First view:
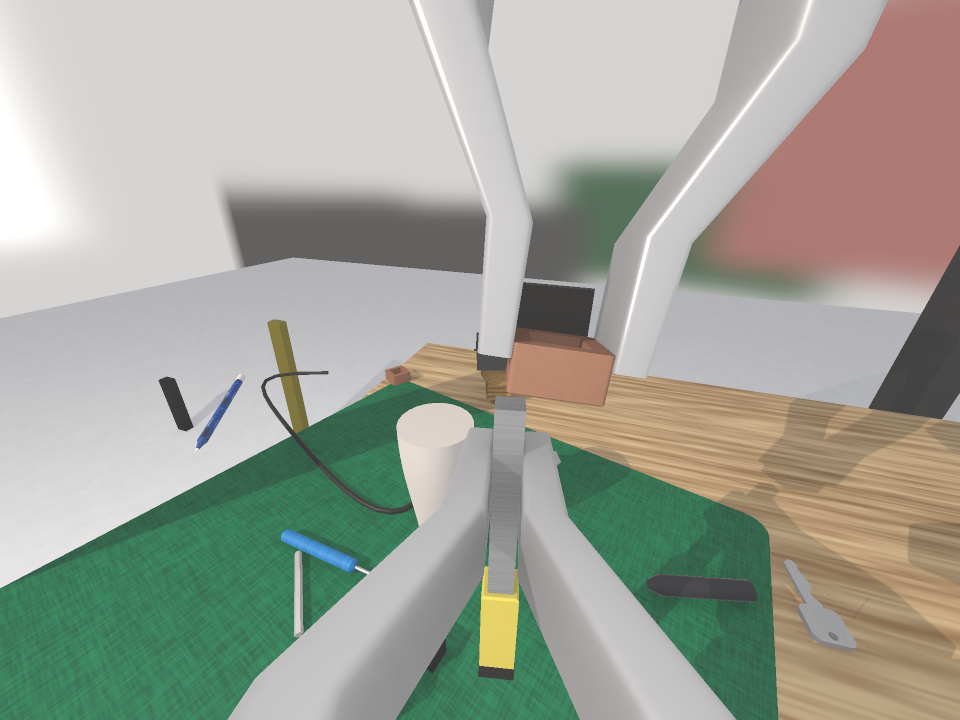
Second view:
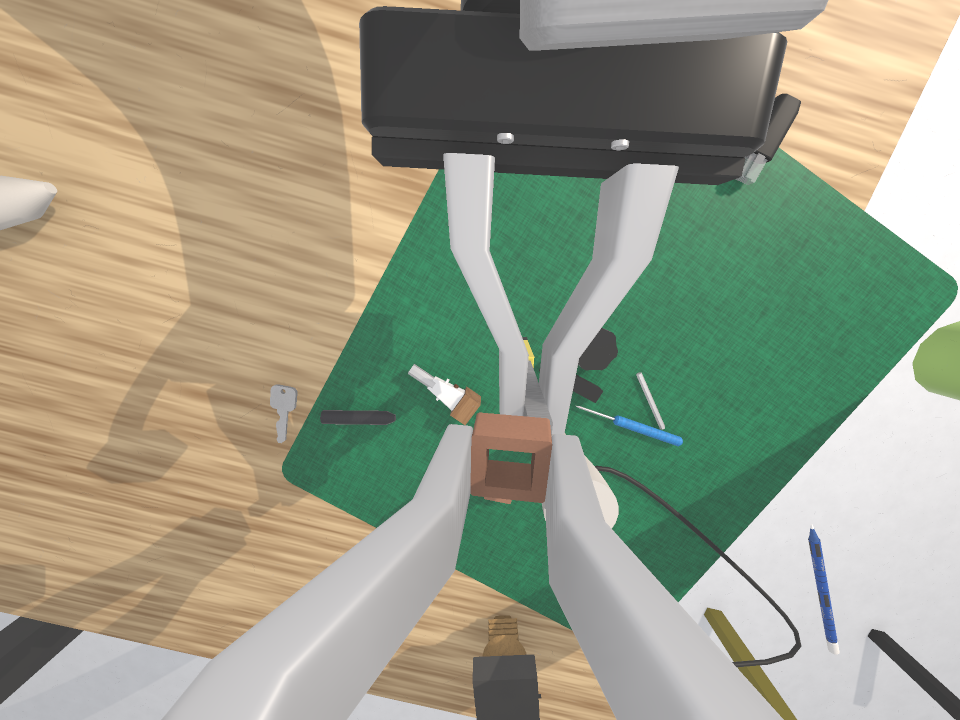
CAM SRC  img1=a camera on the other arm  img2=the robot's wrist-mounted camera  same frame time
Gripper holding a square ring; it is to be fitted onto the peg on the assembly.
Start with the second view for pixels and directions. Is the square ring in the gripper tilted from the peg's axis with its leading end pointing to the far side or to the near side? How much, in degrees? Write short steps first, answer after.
If it were straight, the square ring would be seen about 32° from end-on
It's seen about 37° from end-on
Its rear end leans 37 - 32 = 5° to the far side, so its leading end points to the near side
Final answer: near side, 5°

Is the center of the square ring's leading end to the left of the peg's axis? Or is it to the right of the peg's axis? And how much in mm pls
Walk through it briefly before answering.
Leading end at (510, 444), peg at (539, 433)
Gap along the axis ≈ 4.8 mm
Pushed straight on, it lands at (509, 436)
Its miss has a component of 30.2 px left
Scale that way ≈ 3.07 px/mm
Offset = 30.2 / 3.07 = 9.8 mm
Final answer: left, 9.8 mm

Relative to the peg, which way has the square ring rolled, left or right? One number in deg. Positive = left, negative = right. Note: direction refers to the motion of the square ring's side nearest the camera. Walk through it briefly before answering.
Across its leading end, its midline runs from (476, 441) to (546, 447)
Matched to the peg, that would run from (476, 441) to (546, 447)
So it's rolled about 0°
Final answer: 0
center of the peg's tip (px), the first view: (510, 403)
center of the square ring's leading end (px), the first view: (549, 385)
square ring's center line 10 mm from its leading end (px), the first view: (556, 346)
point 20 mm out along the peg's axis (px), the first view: (514, 326)
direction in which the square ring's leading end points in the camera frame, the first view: [-0.13, 0.96, 0.25]
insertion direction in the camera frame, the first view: [-0.02, 0.94, 0.34]
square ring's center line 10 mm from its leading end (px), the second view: (509, 465)
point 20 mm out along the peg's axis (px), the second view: (550, 470)
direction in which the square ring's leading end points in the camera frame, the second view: [0.12, -0.41, 0.91]
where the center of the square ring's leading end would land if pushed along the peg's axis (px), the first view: (548, 402)

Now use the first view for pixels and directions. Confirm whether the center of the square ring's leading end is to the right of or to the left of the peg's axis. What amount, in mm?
right, 9.5 mm
